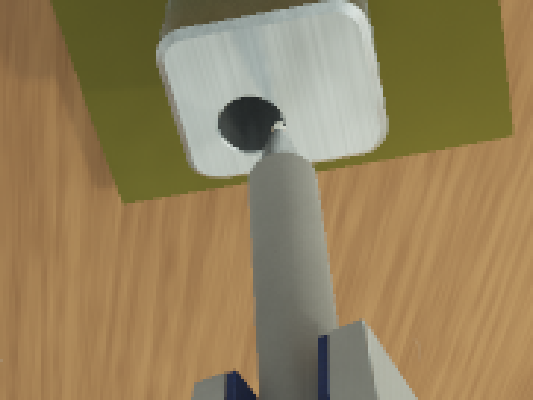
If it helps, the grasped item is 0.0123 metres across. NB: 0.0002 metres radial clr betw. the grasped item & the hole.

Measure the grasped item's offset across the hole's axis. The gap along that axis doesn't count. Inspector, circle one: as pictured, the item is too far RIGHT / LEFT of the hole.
Right
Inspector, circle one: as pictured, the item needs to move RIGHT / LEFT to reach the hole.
Left
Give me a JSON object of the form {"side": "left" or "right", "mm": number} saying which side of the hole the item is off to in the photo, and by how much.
{"side": "right", "mm": 5}
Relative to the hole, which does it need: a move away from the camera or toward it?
away
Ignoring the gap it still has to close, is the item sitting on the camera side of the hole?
Yes
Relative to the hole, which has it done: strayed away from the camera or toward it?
toward
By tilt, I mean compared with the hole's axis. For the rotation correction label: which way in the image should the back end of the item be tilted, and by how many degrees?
Left, 3°
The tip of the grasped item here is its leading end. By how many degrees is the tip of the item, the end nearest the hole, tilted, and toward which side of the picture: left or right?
3° to the left
